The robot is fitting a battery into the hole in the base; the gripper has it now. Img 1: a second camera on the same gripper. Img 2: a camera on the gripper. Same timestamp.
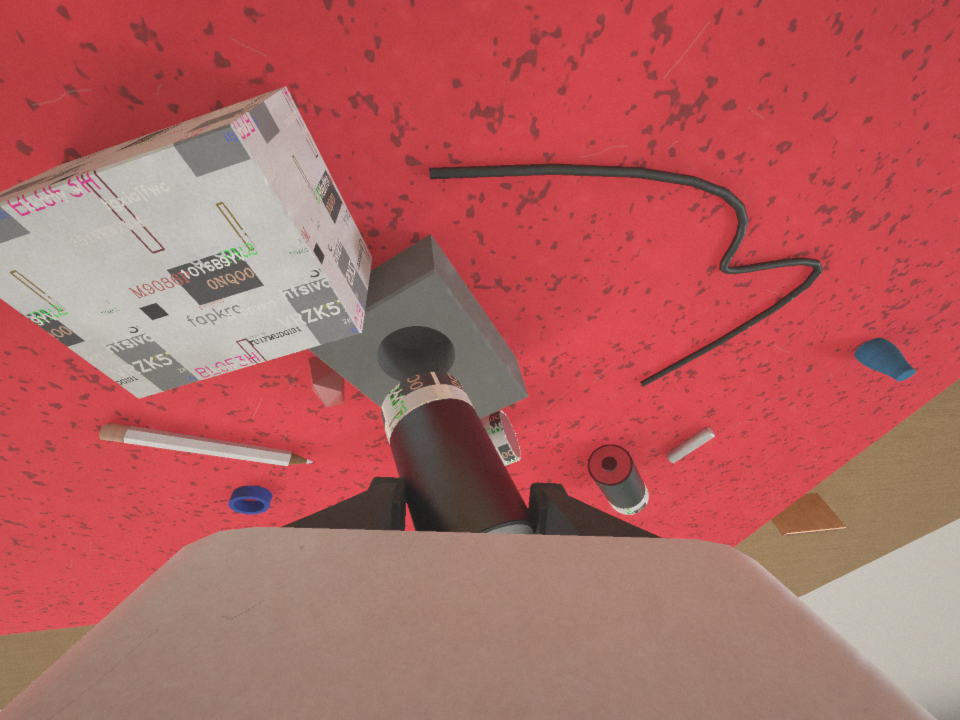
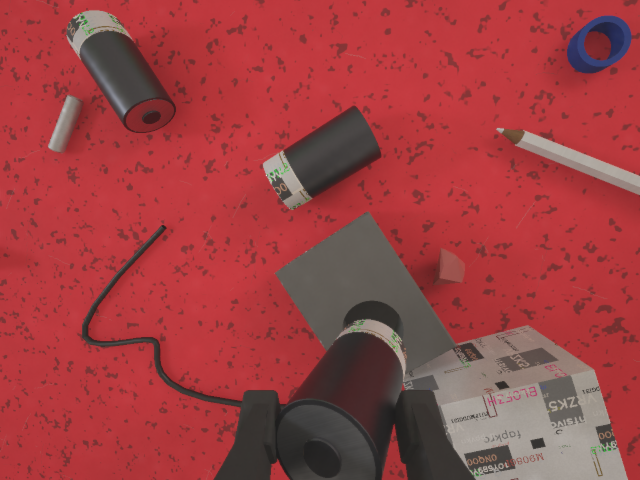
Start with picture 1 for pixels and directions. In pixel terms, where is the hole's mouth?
(416, 356)
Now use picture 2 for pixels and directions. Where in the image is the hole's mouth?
(372, 330)
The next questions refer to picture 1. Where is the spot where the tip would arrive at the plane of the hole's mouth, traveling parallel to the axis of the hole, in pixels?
(421, 356)
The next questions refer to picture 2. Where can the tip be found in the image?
(370, 353)
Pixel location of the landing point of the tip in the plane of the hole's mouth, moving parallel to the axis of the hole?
(368, 330)
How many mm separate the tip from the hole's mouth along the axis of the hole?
27.5 mm
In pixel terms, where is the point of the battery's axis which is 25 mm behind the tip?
(356, 383)
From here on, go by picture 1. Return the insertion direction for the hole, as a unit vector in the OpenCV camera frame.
[-0.14, -0.67, 0.73]
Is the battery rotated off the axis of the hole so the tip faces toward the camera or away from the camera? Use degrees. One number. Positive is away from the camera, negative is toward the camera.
2
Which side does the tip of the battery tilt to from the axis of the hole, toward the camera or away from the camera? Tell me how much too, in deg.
2 degrees away
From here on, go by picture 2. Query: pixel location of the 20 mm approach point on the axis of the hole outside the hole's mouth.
(374, 346)
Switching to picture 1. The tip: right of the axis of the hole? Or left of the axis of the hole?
Right
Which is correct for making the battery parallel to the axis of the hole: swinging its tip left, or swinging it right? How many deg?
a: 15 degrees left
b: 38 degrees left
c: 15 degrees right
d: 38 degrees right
c
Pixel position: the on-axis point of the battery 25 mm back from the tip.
(444, 454)
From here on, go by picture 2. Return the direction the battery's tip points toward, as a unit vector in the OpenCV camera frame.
[0.38, -0.12, 0.92]
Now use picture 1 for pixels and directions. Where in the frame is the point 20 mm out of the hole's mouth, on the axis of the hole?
(417, 390)
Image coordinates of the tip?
(423, 404)
